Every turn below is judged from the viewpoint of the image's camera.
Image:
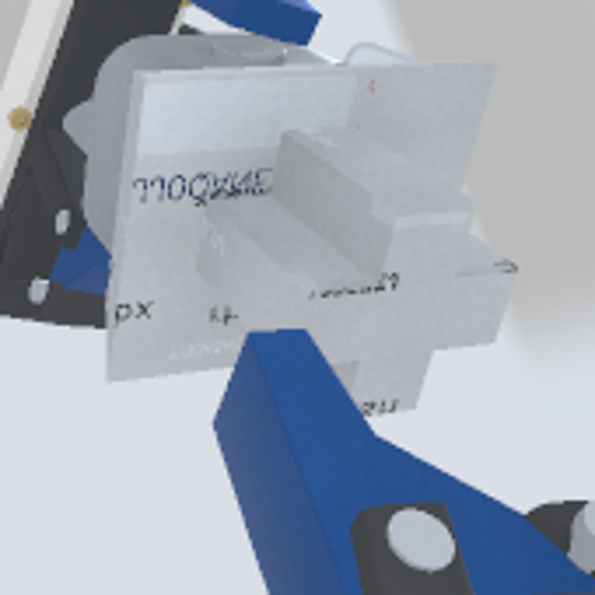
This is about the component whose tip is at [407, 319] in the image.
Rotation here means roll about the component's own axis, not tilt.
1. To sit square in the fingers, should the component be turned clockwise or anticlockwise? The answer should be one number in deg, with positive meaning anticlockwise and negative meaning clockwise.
-16
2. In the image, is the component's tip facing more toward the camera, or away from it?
Toward
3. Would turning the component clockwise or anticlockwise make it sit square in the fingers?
Clockwise
